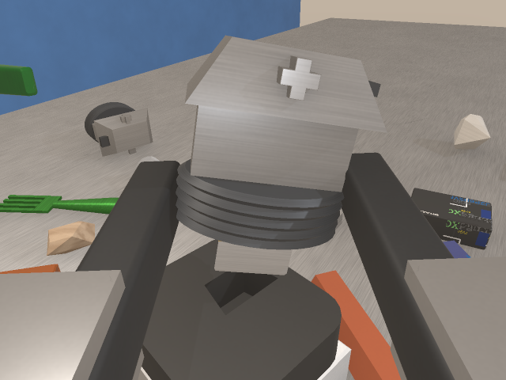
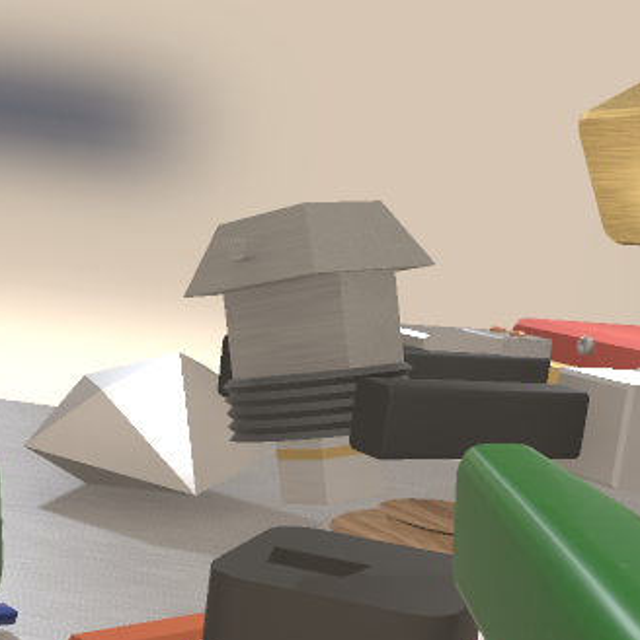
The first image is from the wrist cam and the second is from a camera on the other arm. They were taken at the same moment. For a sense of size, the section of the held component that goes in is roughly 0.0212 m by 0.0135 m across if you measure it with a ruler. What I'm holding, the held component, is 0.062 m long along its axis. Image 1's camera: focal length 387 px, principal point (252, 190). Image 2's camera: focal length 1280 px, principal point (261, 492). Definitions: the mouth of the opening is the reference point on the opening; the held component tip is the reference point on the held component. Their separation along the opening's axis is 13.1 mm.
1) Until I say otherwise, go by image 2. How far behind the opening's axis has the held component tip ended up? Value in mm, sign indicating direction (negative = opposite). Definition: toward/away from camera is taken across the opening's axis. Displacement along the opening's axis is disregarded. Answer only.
+5.1
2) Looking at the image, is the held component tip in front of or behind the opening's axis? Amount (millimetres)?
Behind, 5.1 mm
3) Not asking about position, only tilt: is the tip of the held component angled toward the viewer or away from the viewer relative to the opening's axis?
Toward
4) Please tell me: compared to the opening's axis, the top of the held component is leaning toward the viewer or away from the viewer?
Away
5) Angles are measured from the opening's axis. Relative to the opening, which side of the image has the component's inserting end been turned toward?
Right
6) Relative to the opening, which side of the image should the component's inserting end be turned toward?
Left
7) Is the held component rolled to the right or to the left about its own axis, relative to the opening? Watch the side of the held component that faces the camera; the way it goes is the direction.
Left
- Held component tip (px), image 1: (247, 260)
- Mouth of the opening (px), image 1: (238, 283)
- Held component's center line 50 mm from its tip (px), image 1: (279, 94)
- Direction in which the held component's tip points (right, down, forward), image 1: [-0.17, 0.92, 0.36]
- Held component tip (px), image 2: (328, 499)
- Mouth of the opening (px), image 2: (314, 562)
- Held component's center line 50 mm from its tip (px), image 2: (303, 268)
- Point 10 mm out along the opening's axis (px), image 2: (320, 517)
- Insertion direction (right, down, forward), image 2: [-0.12, 0.97, 0.19]
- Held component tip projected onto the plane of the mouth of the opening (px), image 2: (320, 557)
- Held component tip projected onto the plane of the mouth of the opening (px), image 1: (248, 292)
